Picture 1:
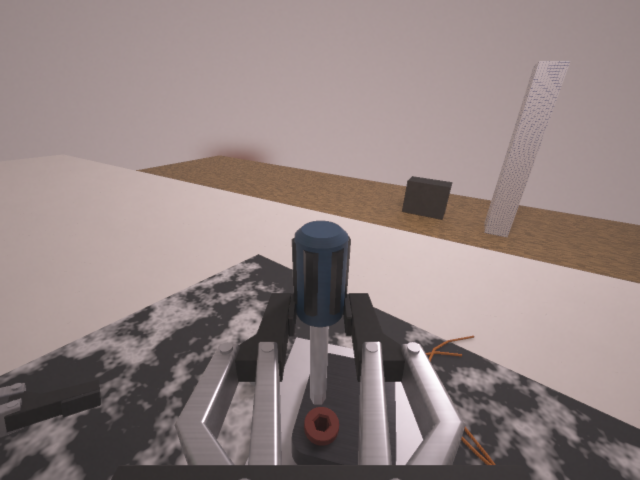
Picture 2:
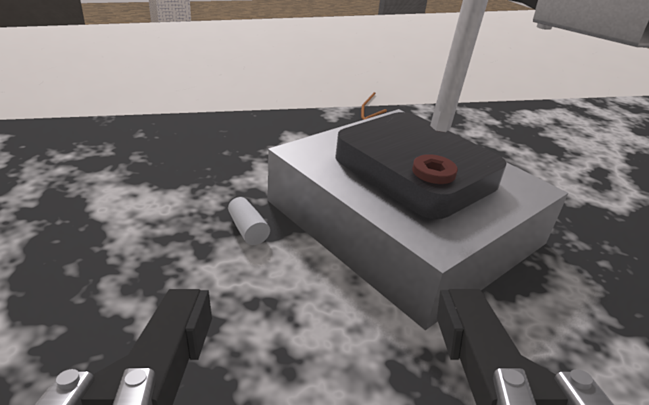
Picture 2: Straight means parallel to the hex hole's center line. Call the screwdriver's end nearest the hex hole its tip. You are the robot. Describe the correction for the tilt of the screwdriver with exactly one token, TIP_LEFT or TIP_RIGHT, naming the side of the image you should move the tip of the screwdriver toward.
TIP_RIGHT
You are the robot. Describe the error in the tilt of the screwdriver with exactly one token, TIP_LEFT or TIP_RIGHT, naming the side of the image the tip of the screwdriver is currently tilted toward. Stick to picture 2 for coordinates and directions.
TIP_LEFT
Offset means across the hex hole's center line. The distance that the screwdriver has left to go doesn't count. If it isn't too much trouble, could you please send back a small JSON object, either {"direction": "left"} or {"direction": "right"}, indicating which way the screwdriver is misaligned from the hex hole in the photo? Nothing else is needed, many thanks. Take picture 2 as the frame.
{"direction": "left"}
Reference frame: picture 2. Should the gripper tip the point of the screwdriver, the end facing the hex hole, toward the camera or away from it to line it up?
Toward the camera
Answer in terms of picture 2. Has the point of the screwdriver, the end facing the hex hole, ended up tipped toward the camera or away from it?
Away from it
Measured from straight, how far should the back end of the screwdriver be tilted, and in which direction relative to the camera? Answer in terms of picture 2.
3°, away from the camera
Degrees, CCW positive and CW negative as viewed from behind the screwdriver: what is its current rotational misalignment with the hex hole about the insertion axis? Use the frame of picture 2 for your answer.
12°
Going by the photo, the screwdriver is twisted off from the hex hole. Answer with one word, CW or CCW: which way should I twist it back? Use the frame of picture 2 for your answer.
CW
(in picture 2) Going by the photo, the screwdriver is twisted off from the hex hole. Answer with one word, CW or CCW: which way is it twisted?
CCW
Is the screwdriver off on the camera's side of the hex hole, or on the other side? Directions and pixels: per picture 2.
the camera's side
